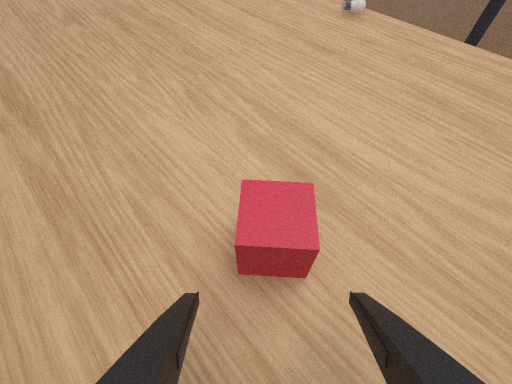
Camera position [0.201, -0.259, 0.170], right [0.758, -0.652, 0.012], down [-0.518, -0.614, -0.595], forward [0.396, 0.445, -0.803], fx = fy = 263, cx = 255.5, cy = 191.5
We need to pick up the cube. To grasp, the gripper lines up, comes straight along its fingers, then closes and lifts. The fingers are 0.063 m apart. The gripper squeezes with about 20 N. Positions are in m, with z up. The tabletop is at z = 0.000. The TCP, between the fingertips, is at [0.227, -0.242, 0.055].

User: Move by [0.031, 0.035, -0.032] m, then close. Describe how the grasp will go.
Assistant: It's held firmly, and lifts cleanly.

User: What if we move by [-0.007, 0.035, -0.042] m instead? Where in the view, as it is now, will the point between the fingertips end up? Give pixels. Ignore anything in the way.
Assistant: [221, 278]

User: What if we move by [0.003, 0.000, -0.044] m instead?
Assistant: [273, 315]

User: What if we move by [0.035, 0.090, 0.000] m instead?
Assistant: [216, 145]

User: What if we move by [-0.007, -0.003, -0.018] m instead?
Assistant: [264, 323]
